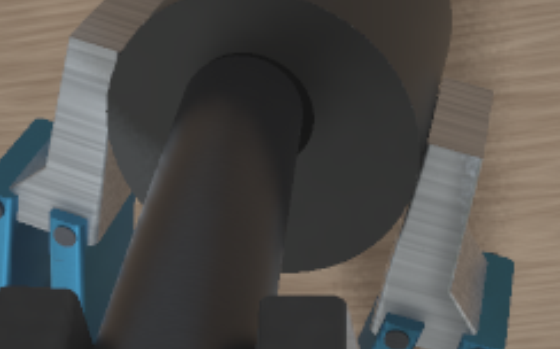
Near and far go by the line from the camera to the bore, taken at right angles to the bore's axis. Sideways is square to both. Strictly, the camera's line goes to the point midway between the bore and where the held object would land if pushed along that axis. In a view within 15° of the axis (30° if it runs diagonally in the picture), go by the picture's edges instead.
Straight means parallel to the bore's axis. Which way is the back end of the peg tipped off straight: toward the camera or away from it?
The back end is tipped toward the camera.
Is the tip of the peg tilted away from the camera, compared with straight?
Yes
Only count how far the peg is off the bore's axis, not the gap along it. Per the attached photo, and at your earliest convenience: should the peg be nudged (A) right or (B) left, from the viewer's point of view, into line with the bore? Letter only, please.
A
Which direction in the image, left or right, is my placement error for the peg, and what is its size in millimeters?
Left, 1.2 mm
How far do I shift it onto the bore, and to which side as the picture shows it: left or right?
1.2 mm to the right
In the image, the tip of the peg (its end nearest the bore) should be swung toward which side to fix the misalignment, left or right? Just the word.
right
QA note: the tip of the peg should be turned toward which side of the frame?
Right
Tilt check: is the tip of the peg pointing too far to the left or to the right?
left
